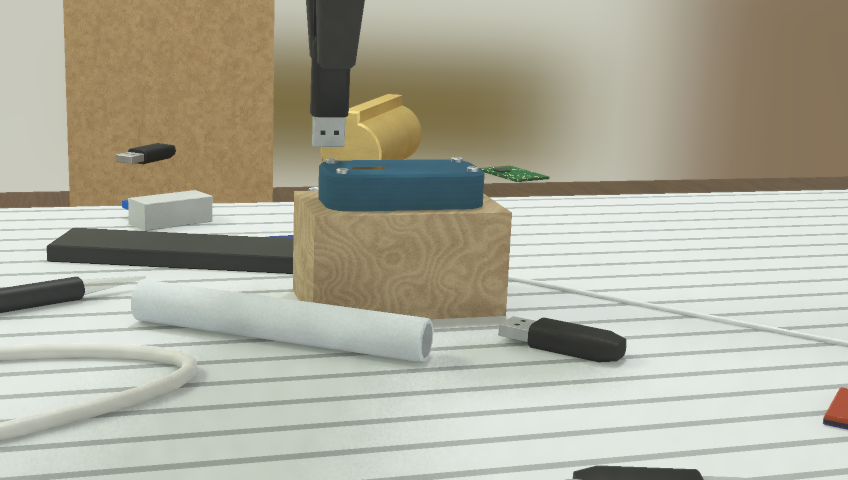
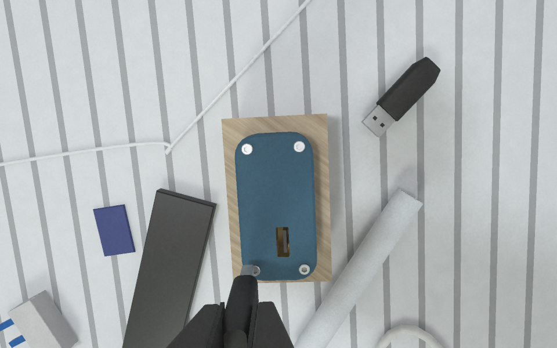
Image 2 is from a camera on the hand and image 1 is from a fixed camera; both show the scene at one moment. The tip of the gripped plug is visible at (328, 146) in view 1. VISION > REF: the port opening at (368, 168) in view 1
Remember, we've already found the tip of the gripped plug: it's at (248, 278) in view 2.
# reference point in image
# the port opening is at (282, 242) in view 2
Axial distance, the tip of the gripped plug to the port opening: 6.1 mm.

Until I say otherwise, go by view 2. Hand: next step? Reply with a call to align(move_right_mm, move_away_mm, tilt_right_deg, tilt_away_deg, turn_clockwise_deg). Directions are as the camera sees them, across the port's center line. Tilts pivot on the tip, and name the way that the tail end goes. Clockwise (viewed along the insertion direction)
align(10.2, -15.9, -3, 1, 0)
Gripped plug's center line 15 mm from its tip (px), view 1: (329, 107)
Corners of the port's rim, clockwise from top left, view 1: (350, 167), (382, 166), (386, 169), (352, 169)
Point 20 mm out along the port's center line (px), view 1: (369, 115)
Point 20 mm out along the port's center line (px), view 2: (280, 261)
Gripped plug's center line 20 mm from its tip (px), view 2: (244, 303)
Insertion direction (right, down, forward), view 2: [0.05, -0.15, 0.99]
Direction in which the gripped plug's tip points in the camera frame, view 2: [0.00, -0.15, 0.99]
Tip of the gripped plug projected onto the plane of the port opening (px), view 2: (250, 272)
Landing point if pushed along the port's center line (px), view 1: (327, 161)
